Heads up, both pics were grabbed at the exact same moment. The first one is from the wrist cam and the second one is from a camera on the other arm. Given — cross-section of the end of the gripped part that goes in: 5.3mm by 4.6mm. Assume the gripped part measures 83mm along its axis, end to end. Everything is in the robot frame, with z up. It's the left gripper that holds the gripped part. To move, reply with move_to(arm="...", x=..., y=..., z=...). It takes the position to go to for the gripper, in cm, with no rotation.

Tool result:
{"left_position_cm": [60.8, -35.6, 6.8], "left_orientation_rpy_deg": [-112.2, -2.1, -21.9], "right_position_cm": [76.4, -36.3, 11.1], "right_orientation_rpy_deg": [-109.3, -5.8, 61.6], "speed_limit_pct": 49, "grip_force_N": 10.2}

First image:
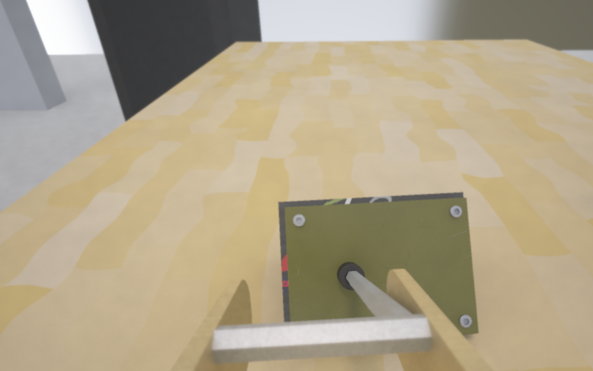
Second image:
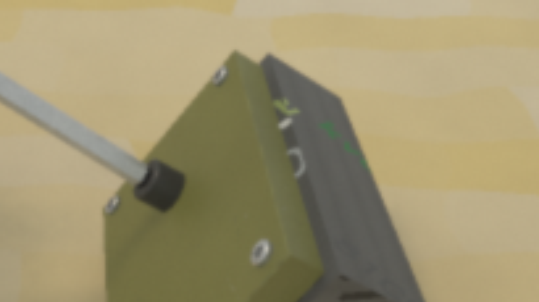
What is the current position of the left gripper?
[60.8, -35.6, 6.8]
